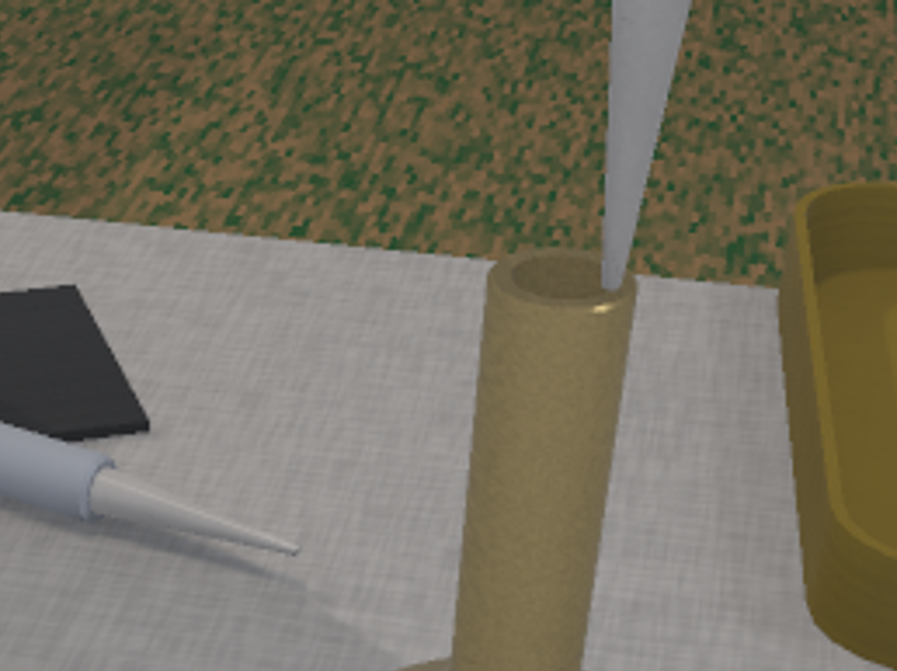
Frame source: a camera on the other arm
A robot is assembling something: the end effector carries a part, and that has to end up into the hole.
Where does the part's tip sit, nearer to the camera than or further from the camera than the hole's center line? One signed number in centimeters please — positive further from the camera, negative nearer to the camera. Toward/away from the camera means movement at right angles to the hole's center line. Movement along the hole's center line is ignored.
-0.15
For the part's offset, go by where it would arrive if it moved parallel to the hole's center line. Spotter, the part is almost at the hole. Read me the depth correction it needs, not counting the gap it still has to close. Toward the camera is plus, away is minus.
-1.5 mm
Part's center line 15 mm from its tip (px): [631, 139]
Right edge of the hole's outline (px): [615, 281]
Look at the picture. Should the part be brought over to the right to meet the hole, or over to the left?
left
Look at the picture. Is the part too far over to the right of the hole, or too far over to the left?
right
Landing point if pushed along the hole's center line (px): [610, 287]
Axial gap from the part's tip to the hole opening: 0.03 cm
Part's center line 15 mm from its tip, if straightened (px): [633, 123]
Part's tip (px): [611, 284]
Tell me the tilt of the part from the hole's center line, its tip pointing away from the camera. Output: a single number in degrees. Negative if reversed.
+12
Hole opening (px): [562, 277]
